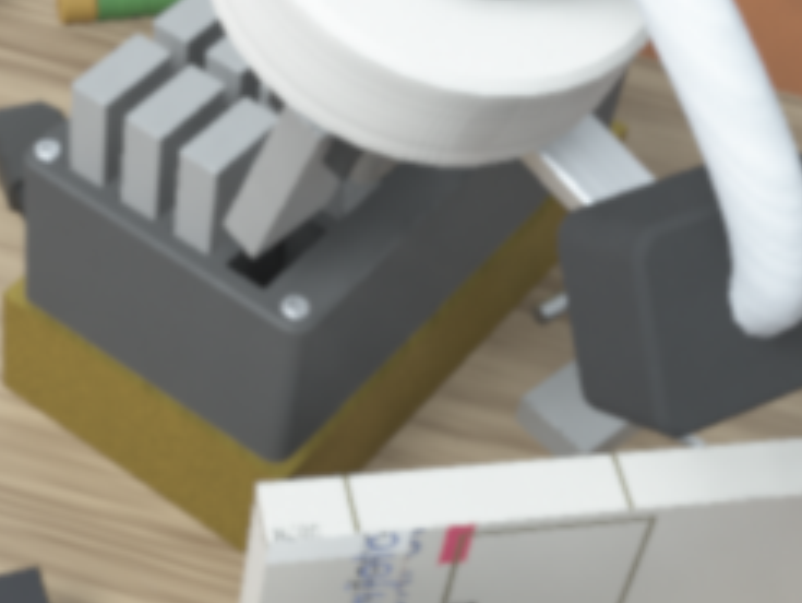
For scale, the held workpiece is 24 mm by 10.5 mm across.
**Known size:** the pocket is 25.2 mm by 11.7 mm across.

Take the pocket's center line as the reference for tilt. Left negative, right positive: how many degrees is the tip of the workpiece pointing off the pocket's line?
-11.2°
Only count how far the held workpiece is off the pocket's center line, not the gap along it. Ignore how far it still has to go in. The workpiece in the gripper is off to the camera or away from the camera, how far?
To the camera, 2.2 mm.
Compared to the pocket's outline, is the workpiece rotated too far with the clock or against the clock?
with
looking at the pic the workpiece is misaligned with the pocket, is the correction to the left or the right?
to the right
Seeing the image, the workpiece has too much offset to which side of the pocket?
The left
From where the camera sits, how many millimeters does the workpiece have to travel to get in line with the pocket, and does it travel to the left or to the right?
1.3 mm, to the right
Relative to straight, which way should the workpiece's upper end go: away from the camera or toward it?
Its upper end should go away from the camera.
